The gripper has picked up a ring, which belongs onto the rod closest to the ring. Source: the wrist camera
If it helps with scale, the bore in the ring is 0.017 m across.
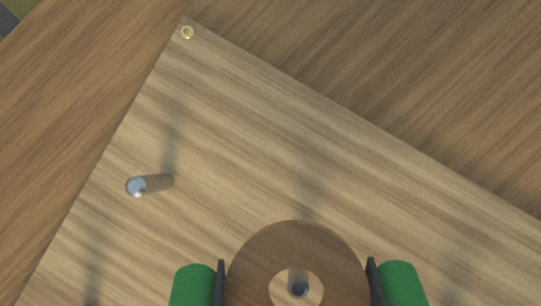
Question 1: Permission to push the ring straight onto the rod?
Yes. It's lined up and straight, so slide it straight on.
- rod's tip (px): (298,289)
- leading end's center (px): (295,288)
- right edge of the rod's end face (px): (304,289)
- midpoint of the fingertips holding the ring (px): (294,275)
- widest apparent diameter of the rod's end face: 14 px
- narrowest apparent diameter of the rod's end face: 13 px
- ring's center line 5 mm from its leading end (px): (295,293)
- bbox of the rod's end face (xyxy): [291, 282, 304, 296]
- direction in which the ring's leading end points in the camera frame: [0.07, 0.02, 1.00]
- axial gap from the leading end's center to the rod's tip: 0.1 cm
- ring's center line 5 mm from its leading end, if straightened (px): (295,293)
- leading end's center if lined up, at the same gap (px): (298,290)
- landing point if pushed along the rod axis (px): (296,286)
